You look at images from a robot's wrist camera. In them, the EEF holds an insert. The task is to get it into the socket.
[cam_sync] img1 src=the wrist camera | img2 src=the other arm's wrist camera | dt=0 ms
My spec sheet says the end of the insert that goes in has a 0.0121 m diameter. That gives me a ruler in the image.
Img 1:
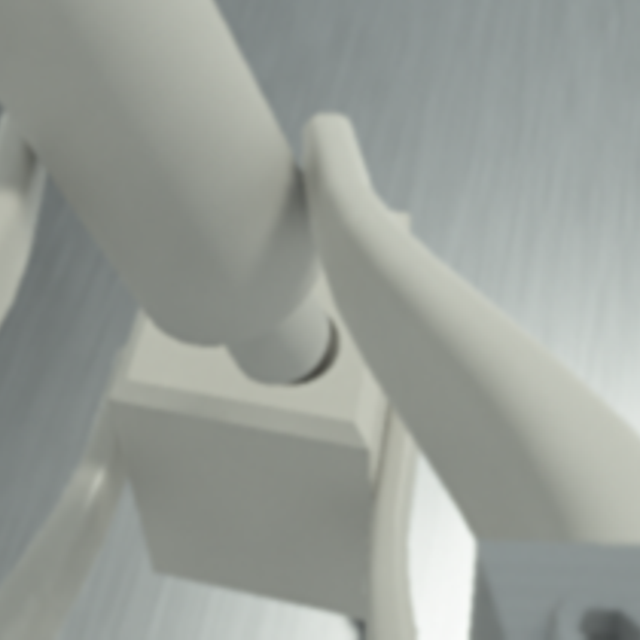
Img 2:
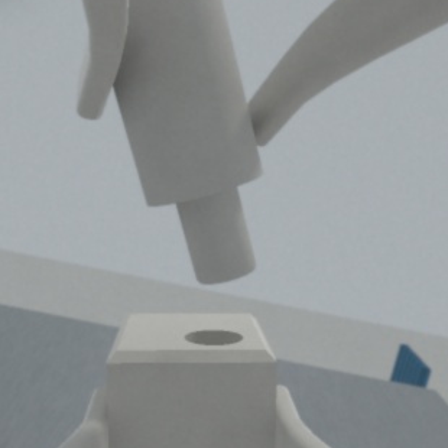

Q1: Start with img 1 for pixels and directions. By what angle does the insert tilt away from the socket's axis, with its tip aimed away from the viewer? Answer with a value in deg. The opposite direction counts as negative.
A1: 0
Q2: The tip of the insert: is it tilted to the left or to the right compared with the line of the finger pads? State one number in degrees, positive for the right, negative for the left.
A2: 24
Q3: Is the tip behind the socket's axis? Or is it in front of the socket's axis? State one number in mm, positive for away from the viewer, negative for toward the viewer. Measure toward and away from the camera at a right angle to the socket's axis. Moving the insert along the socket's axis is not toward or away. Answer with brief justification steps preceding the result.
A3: Img 1: tip at (282, 341), socket at (290, 341)
Img 2: tip at (226, 274), socket at (213, 337)
Let g be the gap along the axis, d the offset away from img 1's camera, and s the offset to the right in img 1
s ≈ -1.1 mm
In img 1 it looks 0.2 mm out along the axis: 0.57 g + 0.83 d = 0.2
In img 2 it looks 12.4 mm out along the axis: 0.97 g + 0.24 d + 0.09 s = 12.4
Solving: g = 15.5 mm, d = -10.4 mm
Answer: -10.4
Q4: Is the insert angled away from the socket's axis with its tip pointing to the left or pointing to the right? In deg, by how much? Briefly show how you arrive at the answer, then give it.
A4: Tip at (282, 341)
50 mm back along its center line: (112, 59)
If it were straight, that would be at (247, 33)
The difference has a component of 137.0 px to the left
At about 10.23 px/mm, that's 137.0 / 10.23 = 13.4 mm
Its back end leans asin(13.4 / 50) = 16° that way, so its tip points to the right
Answer: Right, 16°
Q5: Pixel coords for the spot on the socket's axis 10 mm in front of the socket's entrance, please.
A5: (285, 295)
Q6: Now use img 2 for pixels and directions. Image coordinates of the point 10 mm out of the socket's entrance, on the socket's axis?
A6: (213, 292)
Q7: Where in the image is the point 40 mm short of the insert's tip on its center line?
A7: (172, 66)
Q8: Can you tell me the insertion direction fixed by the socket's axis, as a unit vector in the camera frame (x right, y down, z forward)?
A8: [0.01, 0.98, 0.19]
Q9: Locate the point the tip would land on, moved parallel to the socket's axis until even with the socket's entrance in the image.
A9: (226, 350)
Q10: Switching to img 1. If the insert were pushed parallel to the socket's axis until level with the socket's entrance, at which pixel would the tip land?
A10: (290, 414)
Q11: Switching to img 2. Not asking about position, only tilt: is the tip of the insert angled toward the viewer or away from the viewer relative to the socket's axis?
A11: Away
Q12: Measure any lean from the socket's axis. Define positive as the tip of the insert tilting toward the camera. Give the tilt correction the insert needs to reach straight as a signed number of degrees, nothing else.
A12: 5
